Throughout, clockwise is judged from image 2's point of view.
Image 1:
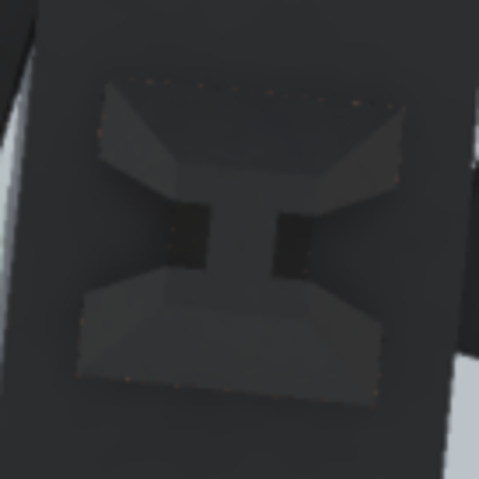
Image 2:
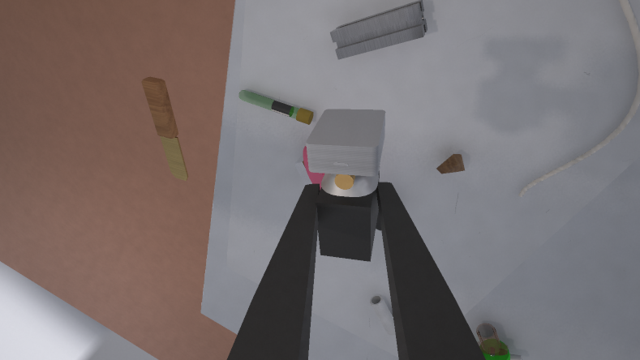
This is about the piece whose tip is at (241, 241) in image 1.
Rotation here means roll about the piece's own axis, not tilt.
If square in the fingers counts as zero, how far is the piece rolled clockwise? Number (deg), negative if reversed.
+11
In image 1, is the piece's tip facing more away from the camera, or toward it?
toward
